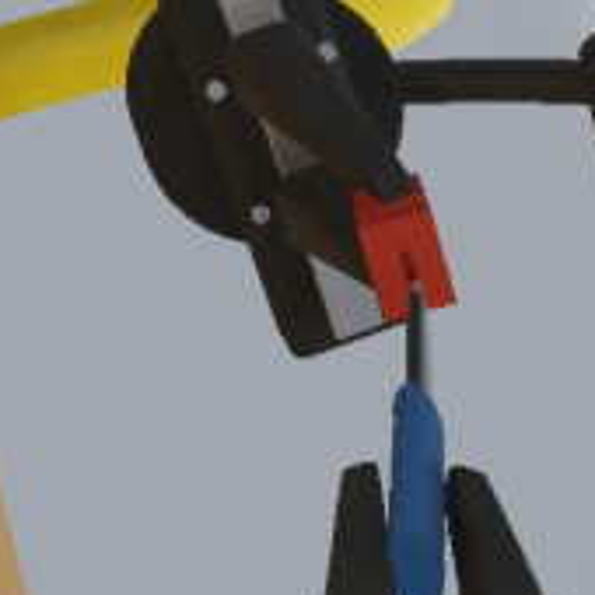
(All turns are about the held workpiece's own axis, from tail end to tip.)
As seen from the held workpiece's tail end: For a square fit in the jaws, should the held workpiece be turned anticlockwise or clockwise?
Clockwise
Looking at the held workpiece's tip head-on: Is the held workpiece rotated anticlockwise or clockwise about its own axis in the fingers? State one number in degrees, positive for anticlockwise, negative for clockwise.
-22.1
